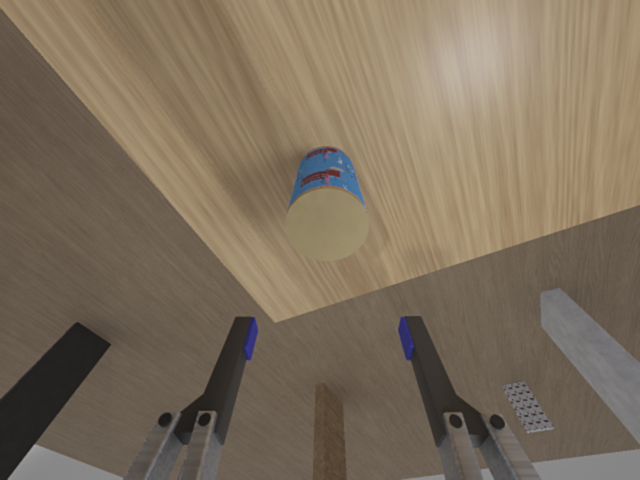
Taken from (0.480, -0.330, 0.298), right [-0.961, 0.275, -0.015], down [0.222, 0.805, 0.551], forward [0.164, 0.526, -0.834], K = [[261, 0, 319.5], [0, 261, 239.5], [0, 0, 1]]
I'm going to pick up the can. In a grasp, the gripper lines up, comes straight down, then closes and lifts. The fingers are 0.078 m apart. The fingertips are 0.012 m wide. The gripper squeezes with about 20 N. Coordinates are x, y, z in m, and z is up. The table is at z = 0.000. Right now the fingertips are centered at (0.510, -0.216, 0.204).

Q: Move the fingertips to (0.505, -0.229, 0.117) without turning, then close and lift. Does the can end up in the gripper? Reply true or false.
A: true

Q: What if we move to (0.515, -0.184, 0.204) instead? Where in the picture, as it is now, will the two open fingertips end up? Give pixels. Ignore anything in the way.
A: (269, 359) and (396, 359)

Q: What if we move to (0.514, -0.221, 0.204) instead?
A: (246, 319) and (389, 318)

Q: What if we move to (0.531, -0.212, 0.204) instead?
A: (226, 334) and (362, 334)

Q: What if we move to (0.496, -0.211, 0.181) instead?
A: (288, 295) and (414, 294)
